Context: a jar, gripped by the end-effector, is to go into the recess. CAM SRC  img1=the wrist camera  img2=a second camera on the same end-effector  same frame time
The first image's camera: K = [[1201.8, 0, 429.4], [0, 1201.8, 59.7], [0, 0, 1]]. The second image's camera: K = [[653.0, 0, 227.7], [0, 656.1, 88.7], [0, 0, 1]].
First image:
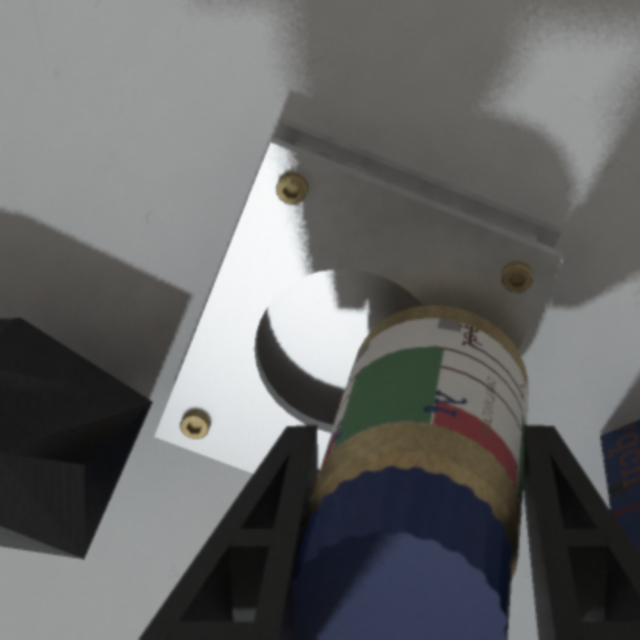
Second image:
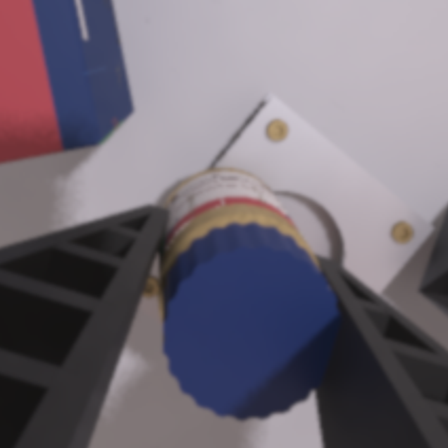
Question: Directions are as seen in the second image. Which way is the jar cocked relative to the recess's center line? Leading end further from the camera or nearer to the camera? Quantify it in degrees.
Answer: Nearer, 2°
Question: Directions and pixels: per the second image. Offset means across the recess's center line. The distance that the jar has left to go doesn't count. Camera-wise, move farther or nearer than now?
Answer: Farther
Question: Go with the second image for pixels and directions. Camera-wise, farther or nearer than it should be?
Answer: Nearer
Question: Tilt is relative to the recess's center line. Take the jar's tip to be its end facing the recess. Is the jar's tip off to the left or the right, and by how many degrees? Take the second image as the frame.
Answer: The left, 3°
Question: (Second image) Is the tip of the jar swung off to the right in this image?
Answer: No.
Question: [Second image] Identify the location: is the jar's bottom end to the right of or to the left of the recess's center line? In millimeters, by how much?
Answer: Left, 11.3 mm
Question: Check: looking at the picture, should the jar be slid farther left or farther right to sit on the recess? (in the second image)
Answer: Farther right
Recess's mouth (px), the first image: (348, 354)
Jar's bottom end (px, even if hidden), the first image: (441, 377)
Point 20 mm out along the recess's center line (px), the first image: (332, 429)
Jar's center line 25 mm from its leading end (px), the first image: (422, 476)
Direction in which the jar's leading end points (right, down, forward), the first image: [0.11, -0.31, 0.94]
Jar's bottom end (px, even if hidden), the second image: (221, 226)
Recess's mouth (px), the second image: (279, 256)
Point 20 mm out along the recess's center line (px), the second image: (291, 289)
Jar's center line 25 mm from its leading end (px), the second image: (233, 266)
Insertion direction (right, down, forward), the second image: [-0.04, -0.07, 1.00]
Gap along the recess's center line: 0.9 mm
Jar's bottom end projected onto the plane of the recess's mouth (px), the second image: (221, 225)
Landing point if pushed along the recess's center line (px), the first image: (441, 373)
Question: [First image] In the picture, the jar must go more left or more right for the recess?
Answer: More left
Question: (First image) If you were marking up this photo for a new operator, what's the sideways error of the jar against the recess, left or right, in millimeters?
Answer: Right, 15.2 mm
